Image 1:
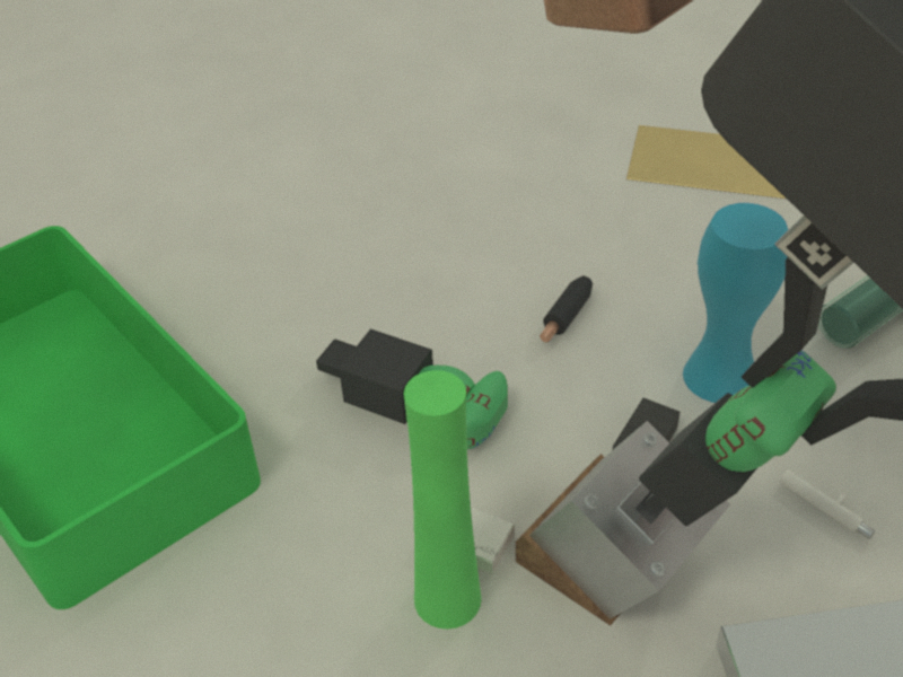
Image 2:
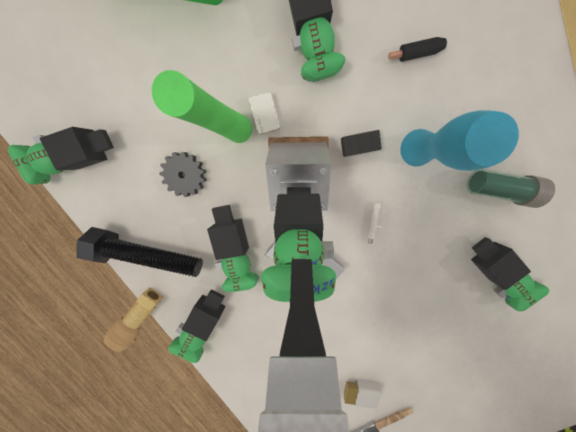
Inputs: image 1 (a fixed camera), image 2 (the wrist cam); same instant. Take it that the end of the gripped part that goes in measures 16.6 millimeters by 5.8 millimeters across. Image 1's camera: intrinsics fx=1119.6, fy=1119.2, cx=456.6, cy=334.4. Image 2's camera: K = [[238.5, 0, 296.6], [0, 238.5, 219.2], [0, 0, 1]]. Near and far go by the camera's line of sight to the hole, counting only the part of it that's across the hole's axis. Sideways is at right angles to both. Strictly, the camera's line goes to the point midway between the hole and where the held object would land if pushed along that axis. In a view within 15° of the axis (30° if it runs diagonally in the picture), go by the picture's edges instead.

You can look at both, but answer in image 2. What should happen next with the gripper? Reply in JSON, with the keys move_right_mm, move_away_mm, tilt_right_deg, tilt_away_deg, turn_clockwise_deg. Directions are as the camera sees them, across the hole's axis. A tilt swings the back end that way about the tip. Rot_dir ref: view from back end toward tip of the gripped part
{"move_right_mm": 0.0, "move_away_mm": 0.8, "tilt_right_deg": 0, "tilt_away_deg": 1, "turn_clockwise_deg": 0}
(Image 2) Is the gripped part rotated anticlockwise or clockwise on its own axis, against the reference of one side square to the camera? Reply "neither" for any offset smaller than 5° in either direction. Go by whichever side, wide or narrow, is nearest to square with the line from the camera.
neither
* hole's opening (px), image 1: (657, 500)
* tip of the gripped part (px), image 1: (662, 494)
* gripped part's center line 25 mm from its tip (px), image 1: (695, 468)
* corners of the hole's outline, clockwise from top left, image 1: (663, 476), (679, 491), (651, 524), (634, 508)
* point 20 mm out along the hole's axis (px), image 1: (684, 481)
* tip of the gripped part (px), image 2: (298, 194)
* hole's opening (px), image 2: (298, 191)
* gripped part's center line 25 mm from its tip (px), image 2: (298, 214)
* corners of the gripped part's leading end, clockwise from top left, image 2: (288, 191), (309, 191), (309, 197), (288, 197)
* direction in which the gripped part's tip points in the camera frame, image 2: [0.01, -0.63, 0.77]
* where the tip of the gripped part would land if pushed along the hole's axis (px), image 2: (298, 190)
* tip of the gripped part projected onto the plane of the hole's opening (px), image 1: (656, 498)
